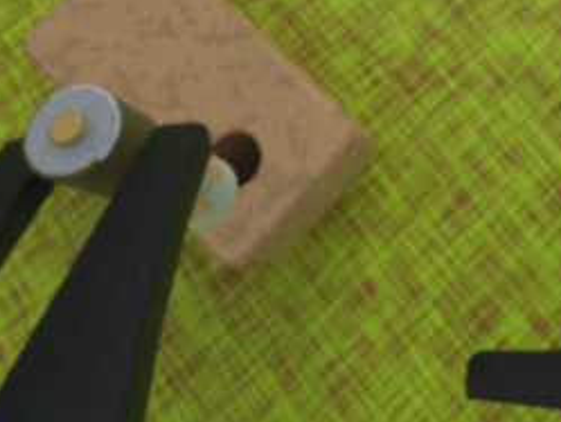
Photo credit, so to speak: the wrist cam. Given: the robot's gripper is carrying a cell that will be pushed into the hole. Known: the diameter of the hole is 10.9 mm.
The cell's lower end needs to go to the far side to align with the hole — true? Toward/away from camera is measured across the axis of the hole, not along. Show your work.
Tip at [204, 193], hole at [232, 160]
Gap along the axis ≈ 30.0 mm
Pushed straight in, it lands at [259, 197]
Its miss has a component of 35.8 px to the near side
Scale that way ≈ 5.0 px/mm
Offset = 35.8 / 5.0 = 7.2 mm
So: Yes

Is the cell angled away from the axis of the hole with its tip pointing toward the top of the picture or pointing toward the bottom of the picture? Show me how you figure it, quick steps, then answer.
Tip at [204, 193]
30 mm back along its center line: [124, 155]
If it were straight, that would be at [118, 186]
The difference has a component of 31.7 px toward the top of the picture
At about 8.79 px/mm, that's 31.7 / 8.79 = 3.6 mm
Its back end leans asin(3.6 / 30) = 7° that way, so its tip points toward the bottom of the picture
So: Down
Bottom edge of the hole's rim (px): [224, 189]
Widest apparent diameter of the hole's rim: 61 px
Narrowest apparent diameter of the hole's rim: 52 px
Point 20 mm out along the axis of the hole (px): [195, 152]
